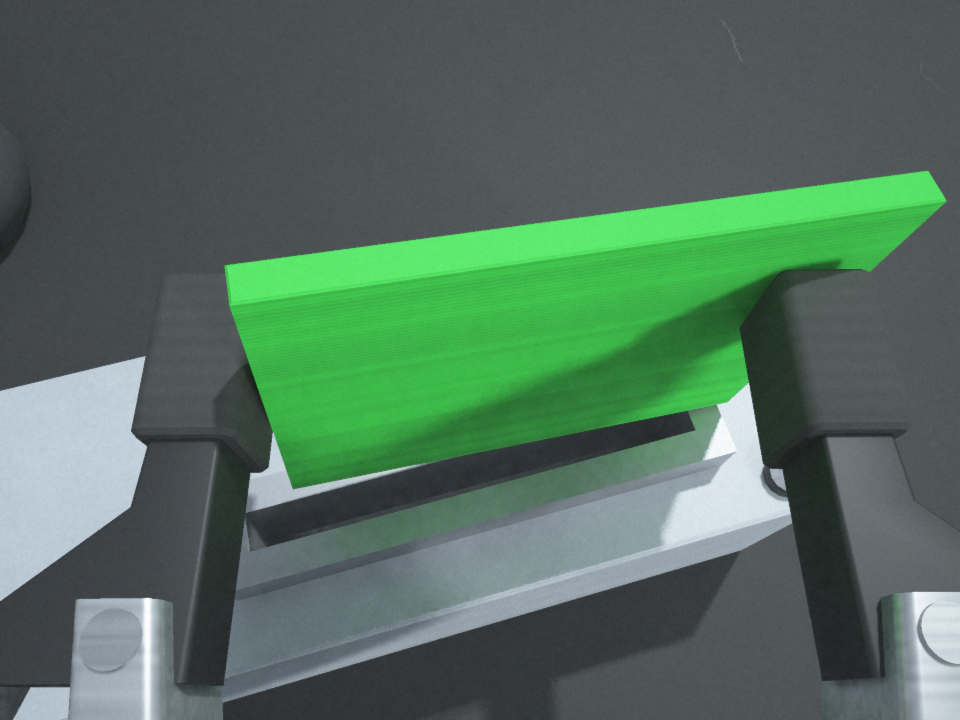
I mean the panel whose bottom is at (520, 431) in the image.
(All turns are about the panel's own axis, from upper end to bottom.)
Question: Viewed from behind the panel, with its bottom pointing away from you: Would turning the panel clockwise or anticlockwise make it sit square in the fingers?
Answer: clockwise
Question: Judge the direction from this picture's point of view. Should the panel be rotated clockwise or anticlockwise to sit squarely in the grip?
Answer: clockwise
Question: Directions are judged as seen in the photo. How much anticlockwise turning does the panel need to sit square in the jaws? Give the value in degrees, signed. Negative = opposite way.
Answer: -13.6
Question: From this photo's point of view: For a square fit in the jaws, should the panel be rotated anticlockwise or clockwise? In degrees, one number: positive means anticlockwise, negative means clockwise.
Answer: -13.6
